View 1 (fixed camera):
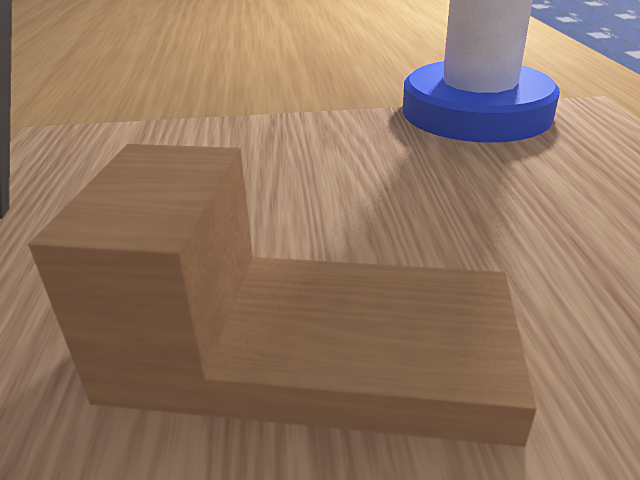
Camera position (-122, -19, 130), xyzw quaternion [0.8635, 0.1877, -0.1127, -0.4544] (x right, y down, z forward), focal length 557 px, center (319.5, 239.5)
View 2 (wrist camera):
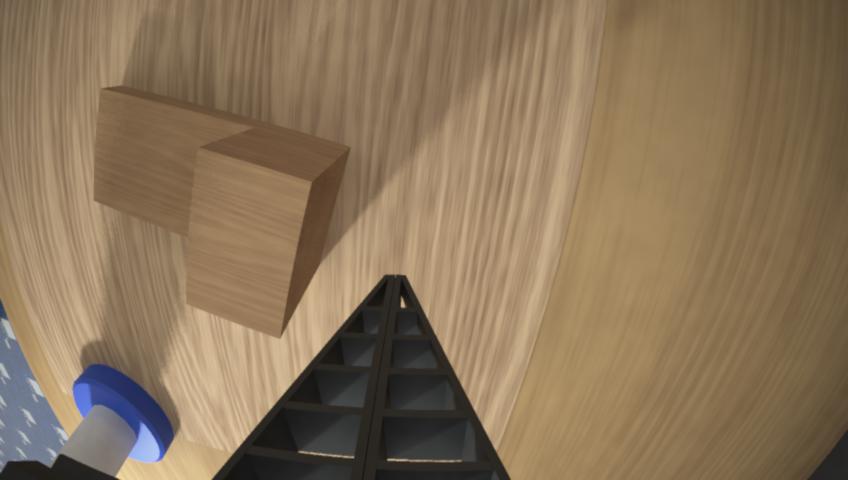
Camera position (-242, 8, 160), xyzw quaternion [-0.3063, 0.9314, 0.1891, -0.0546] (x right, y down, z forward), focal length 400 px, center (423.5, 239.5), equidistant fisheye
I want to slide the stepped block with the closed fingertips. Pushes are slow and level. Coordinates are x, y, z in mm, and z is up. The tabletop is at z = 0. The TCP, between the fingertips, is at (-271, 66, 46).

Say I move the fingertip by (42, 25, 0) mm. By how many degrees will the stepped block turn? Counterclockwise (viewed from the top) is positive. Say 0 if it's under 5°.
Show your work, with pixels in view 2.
The push goes from (395, 283) to (255, 268).
In view 2, it goes mostly left.
The center of mass is at (225, 194). Projected to the push's height, it's at (192, 216).
The push's line passes below the center of mass.
Pushing left, below the center of mass, turns it clockwise.
Answer: -8

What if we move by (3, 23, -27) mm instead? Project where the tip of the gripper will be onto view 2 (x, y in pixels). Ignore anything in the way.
(364, 287)

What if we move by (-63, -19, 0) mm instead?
(567, 334)
